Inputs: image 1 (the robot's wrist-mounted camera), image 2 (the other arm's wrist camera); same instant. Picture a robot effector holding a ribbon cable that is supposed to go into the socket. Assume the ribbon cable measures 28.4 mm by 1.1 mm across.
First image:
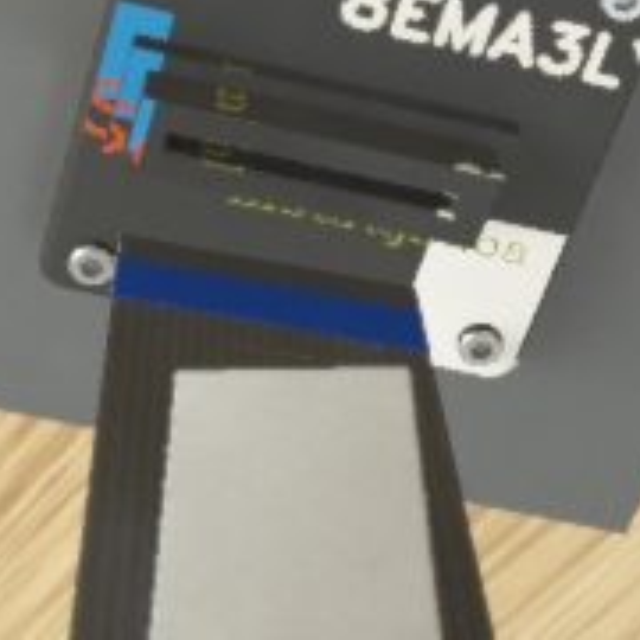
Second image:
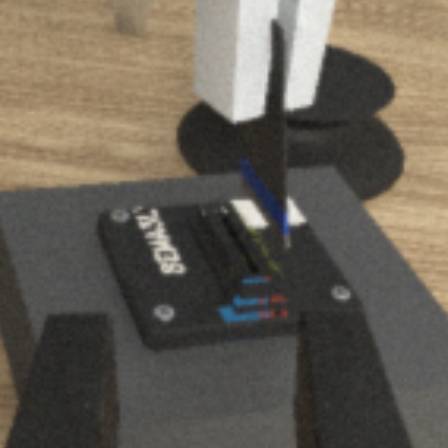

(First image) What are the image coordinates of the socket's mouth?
(312, 175)
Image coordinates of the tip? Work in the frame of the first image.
(268, 266)
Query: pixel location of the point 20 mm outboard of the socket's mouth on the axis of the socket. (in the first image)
(317, 321)
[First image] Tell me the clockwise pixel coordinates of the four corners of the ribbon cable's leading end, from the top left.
(121, 233), (415, 287), (412, 297), (118, 244)
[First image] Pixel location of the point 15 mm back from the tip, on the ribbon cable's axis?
(274, 362)
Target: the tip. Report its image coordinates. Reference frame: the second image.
(264, 216)
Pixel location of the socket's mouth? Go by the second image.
(237, 239)
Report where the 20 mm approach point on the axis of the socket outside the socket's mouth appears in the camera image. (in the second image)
(246, 168)
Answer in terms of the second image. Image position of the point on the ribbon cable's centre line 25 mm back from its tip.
(261, 126)
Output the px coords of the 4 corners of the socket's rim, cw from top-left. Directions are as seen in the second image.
(215, 209), (222, 208), (260, 272), (252, 273)
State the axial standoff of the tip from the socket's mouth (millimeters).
8.0 mm
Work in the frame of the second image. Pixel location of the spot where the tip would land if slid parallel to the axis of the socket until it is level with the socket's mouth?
(260, 244)
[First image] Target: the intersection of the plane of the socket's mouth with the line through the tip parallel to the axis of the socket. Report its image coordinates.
(269, 210)
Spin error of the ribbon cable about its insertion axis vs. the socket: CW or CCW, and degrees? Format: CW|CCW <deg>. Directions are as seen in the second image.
CCW 2
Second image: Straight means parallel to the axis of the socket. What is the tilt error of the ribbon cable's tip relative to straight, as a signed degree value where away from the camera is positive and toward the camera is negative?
+4°
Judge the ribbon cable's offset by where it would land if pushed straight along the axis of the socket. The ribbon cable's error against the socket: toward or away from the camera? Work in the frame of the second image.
Toward
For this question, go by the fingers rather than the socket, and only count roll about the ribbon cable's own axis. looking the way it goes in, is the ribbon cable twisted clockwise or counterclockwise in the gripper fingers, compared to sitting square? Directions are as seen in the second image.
clockwise
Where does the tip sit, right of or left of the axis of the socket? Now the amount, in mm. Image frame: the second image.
right, 5.9 mm
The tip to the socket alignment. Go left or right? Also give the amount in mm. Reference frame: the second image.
left, 5.9 mm
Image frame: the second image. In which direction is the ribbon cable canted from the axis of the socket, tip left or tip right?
right
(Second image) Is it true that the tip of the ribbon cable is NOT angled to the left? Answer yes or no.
yes
